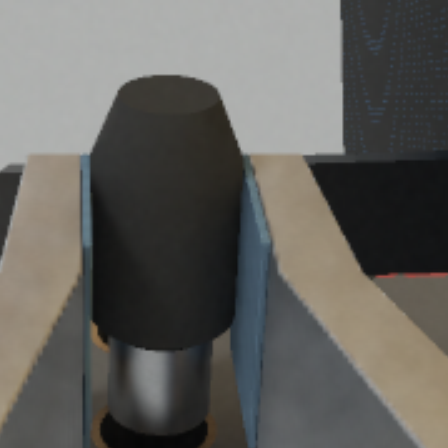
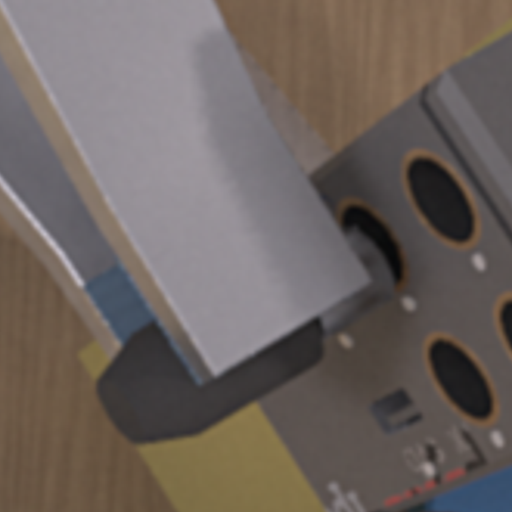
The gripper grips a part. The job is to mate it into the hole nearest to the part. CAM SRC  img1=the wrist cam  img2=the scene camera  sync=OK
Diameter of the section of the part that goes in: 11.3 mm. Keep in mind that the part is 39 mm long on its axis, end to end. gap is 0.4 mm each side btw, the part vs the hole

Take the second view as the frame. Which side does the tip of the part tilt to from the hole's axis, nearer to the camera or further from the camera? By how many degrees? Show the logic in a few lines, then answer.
Tip at [376, 258]
30 mm back along its center line: [178, 376]
If it were straight, that would be at [179, 371]
The difference has a component of 3.3 px further from the camera
At about 3.03 px/mm, that's 3.3 / 3.03 = 1.1 mm
Its back end leans asin(1.1 / 30) = 2° that way, so its tip points nearer to the camera
So: 2 degrees nearer
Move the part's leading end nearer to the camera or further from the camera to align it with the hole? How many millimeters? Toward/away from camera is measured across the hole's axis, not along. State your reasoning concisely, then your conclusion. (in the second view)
The second view: tip at [376, 258], hole at [372, 244]
The first view: tip at [158, 417], hole at [153, 428]
Let g be the gap along the axis, d the offset away from the second view's camera, and s the offset downward in the second view
s ≈ 1.7 mm
In the second view it looks 0.5 mm out along the axis: 0.9 g + 0.44 d = 0.5
In the first view it looks 0.5 mm across the axis (right is positive): 1.0 d - 0.01 s = 0.5
Solving: g = 0.3 mm, d = 0.5 mm
So: 0.5 mm nearer
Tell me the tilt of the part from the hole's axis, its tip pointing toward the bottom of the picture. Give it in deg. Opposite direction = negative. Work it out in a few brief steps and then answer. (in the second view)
Tip at [376, 258]
30 mm back along its center line: [178, 376]
If it were straight, that would be at [179, 371]
The difference has a component of 3.2 px toward the bottom of the picture
At about 7.85 px/mm, that's 3.2 / 7.85 = 0.4 mm
Its back end leans asin(0.4 / 30) = 1° that way, so its tip points toward the top of the picture
So: -1
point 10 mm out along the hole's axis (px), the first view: [152, 353]
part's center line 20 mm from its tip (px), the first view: [163, 260]
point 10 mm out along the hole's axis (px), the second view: [307, 282]
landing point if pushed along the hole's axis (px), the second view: [378, 257]
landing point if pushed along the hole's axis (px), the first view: [158, 419]
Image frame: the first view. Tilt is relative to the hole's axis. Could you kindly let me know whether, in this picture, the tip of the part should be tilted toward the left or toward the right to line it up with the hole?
The tip should be tilted toward the right.
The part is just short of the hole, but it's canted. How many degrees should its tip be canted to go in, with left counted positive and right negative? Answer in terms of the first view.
-2°
